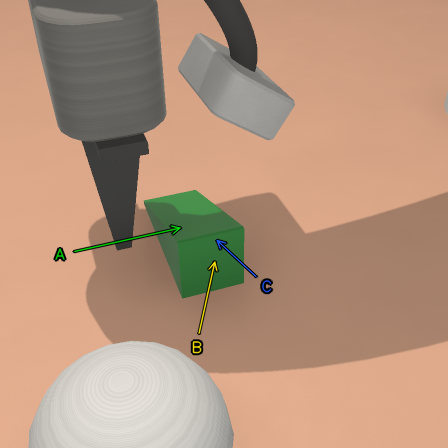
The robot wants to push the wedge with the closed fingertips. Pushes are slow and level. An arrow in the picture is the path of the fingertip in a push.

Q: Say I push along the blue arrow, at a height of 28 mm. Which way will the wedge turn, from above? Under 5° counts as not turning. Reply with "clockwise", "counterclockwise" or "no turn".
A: no turn
